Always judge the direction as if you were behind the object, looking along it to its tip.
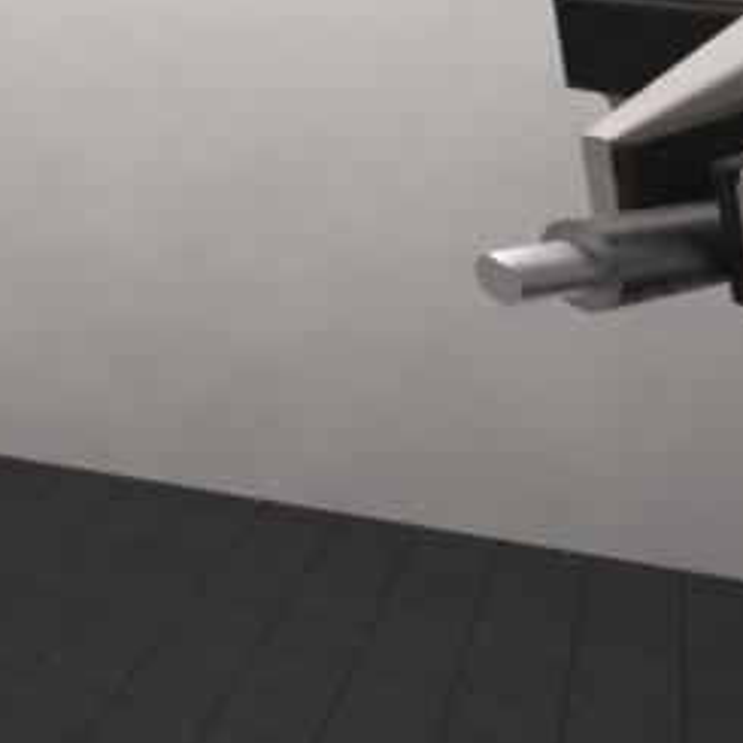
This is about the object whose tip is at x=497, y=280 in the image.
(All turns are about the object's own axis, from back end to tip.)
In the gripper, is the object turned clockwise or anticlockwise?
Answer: Anticlockwise
